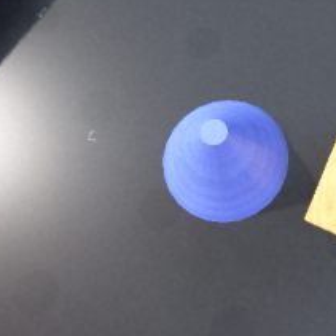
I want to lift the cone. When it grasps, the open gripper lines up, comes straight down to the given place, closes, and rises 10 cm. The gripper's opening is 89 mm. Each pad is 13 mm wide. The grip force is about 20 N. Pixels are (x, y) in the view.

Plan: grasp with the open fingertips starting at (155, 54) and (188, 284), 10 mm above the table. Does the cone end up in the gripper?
No.
